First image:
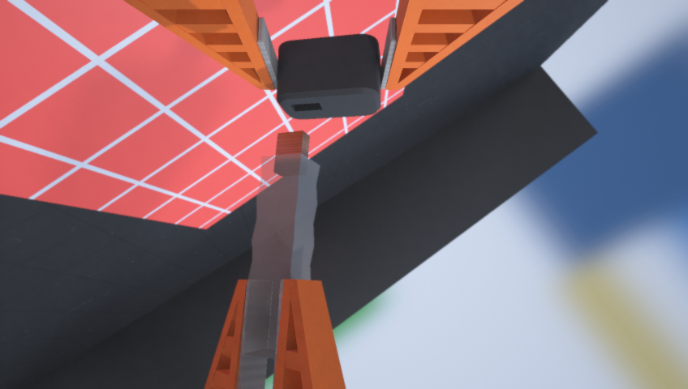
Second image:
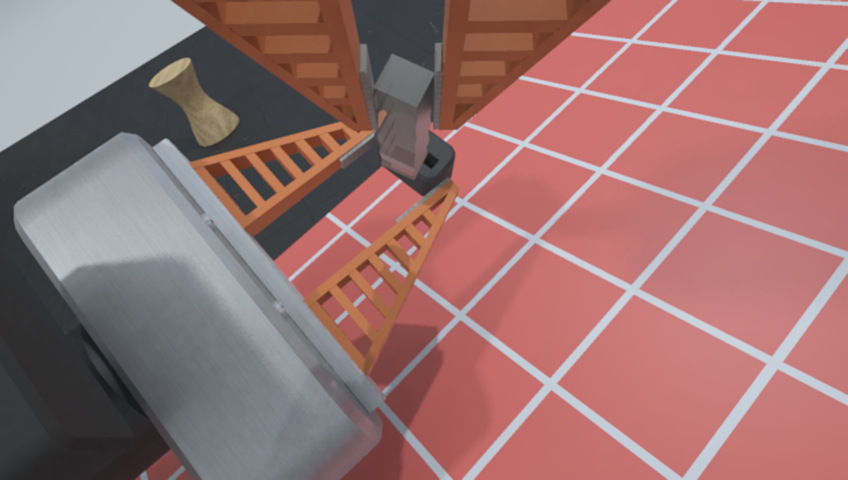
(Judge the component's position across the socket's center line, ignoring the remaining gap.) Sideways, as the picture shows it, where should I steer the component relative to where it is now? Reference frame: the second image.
Further right
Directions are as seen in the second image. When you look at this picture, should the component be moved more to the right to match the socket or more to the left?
right
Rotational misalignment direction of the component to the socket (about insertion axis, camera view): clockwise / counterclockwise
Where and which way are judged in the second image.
counterclockwise
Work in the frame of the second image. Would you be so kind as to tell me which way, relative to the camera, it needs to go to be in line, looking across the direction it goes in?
Away from the camera
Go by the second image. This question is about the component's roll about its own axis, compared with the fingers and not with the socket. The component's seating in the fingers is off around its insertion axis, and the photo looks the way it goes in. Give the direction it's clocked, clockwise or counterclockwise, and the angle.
clockwise, 26°
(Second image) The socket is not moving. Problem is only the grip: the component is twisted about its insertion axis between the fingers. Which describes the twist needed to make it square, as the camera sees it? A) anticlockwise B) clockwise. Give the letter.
A
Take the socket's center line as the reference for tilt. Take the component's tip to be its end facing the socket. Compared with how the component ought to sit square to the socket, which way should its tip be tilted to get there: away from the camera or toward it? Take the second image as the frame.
Toward it
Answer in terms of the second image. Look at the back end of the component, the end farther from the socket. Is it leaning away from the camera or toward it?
Toward it
